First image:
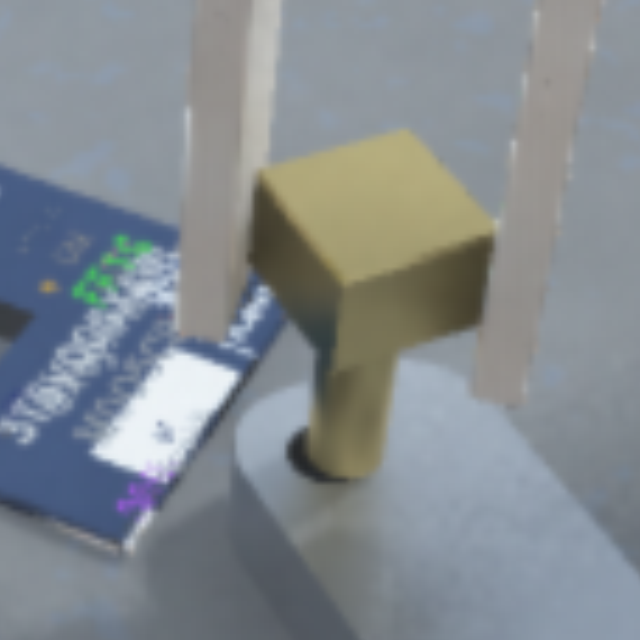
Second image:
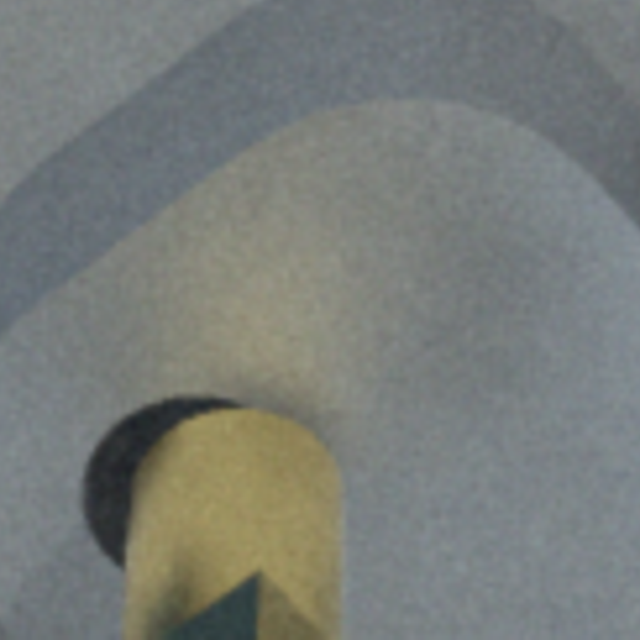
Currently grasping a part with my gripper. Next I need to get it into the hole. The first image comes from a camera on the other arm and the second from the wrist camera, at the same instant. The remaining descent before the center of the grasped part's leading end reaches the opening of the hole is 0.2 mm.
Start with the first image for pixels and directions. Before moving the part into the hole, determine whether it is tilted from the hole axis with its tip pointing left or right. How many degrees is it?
1° right
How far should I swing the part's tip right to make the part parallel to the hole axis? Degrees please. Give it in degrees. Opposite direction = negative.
-1
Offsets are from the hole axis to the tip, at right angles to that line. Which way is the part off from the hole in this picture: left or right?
right
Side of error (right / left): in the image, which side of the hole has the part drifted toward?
Right
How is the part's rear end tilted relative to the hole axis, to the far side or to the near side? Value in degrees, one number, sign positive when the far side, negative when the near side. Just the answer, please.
-1
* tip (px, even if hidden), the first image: x=344, y=454
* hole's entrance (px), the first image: x=327, y=453
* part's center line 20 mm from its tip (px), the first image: x=361, y=323
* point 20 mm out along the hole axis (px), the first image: x=345, y=320
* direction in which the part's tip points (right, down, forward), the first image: [-0.04, 0.80, 0.59]
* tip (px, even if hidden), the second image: x=237, y=490
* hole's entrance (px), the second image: x=192, y=493
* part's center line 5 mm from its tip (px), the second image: x=234, y=560
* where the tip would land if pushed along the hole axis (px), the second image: x=237, y=486
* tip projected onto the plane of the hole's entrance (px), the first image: x=344, y=455
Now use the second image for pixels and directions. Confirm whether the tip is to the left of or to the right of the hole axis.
right
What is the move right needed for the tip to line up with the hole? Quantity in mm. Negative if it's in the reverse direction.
-2
